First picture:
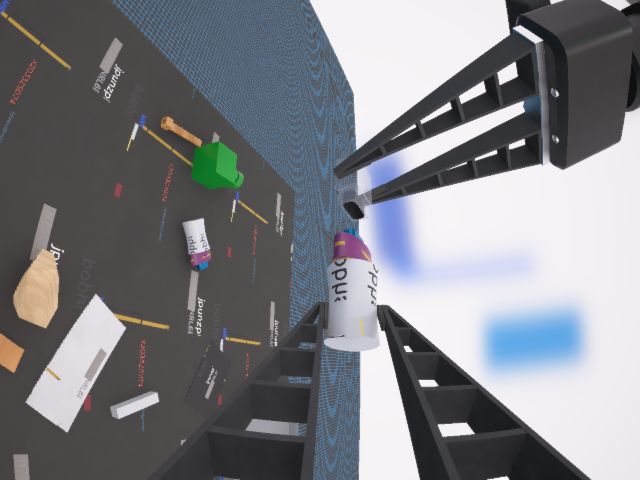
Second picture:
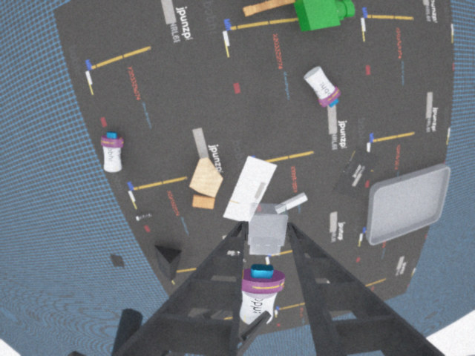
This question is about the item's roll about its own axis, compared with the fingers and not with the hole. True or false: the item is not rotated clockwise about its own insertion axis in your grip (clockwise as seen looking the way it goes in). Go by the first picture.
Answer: True
